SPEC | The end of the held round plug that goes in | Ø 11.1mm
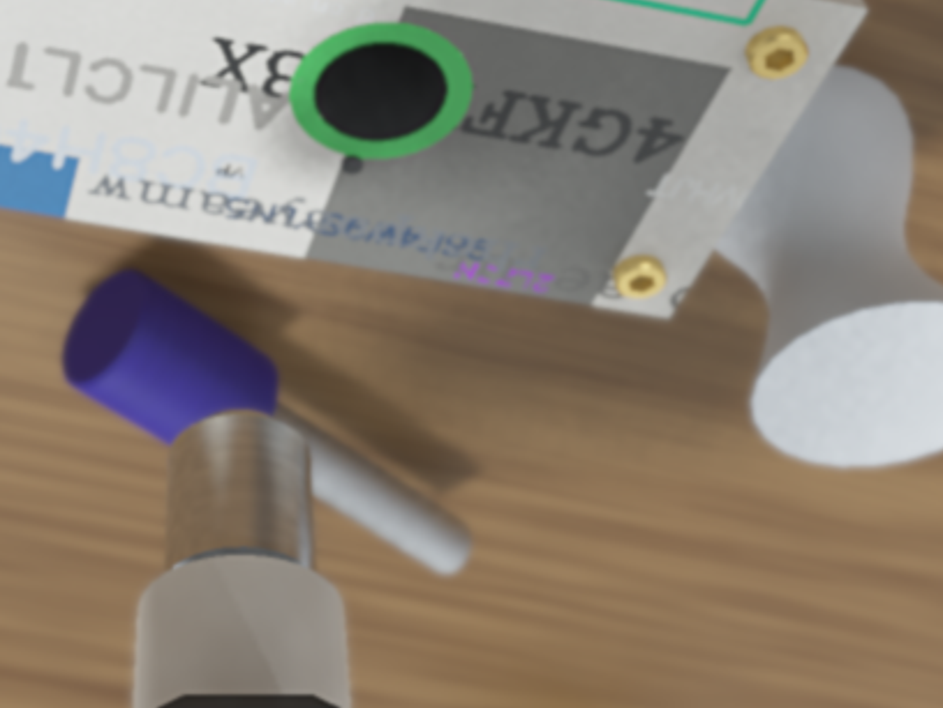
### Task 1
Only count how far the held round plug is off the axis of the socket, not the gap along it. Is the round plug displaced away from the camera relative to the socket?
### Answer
Yes

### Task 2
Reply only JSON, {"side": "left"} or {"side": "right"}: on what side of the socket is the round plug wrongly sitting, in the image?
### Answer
{"side": "left"}
